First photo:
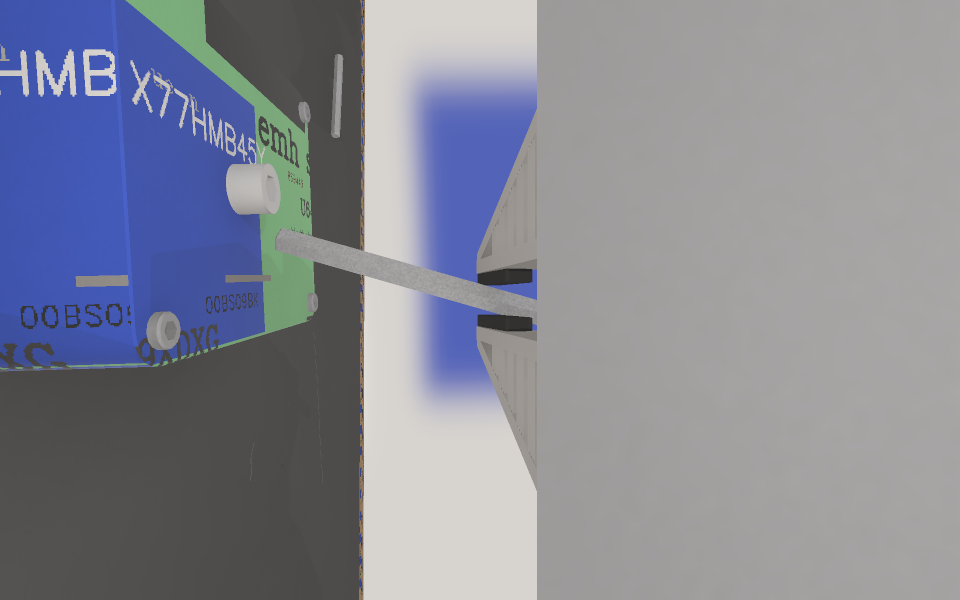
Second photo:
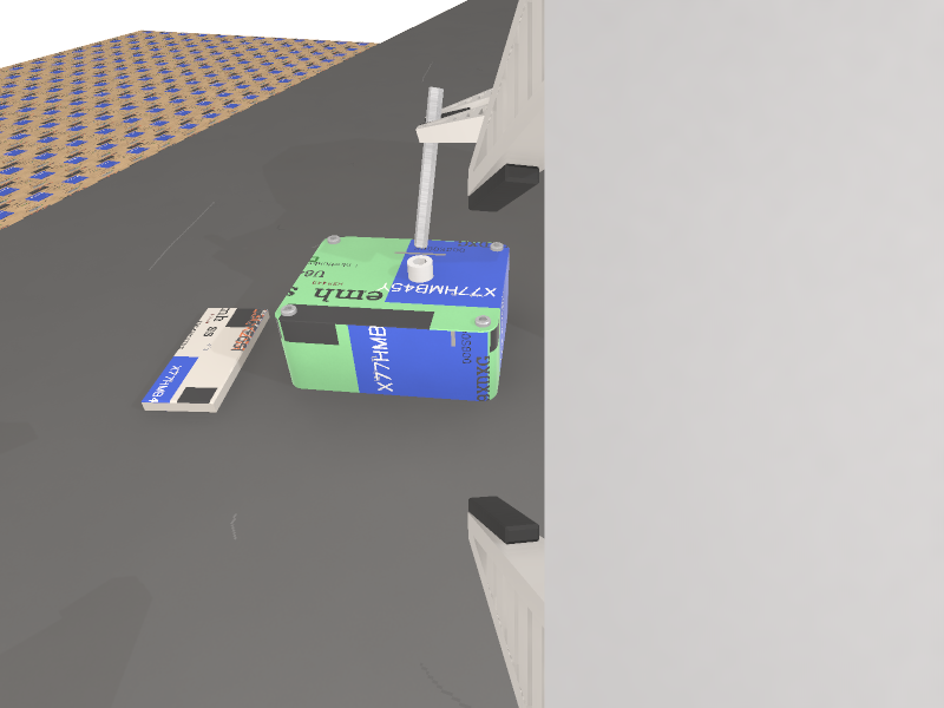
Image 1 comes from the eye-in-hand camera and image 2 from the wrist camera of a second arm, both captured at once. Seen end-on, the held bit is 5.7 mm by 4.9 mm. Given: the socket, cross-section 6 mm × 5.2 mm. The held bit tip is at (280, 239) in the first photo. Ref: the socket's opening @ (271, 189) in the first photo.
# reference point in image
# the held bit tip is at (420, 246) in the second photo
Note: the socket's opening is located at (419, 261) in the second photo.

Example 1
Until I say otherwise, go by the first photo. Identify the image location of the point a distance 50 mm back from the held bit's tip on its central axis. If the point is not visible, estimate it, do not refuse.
(506, 303)
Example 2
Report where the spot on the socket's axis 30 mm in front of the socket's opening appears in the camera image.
(416, 186)
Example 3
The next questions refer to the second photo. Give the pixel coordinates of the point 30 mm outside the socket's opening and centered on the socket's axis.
(414, 189)
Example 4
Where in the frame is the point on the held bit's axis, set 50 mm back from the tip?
(433, 118)
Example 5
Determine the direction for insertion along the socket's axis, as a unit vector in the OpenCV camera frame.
[0.02, 0.79, 0.62]
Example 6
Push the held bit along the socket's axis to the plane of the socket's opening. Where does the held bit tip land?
(420, 248)
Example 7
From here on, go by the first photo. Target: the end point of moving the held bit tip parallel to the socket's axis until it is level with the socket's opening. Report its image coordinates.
(276, 239)
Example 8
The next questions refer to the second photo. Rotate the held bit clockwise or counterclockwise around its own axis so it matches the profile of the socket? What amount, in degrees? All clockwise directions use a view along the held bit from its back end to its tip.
counterclockwise, 2°
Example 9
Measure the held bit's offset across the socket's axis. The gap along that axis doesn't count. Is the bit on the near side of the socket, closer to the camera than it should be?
No
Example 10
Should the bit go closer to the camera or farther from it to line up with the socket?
Closer
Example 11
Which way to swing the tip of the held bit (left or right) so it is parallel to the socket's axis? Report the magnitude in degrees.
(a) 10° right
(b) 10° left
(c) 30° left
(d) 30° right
a
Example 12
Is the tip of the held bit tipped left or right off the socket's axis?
left
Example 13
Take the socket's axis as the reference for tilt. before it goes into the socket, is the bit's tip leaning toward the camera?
yes
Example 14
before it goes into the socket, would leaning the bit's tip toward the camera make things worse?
yes
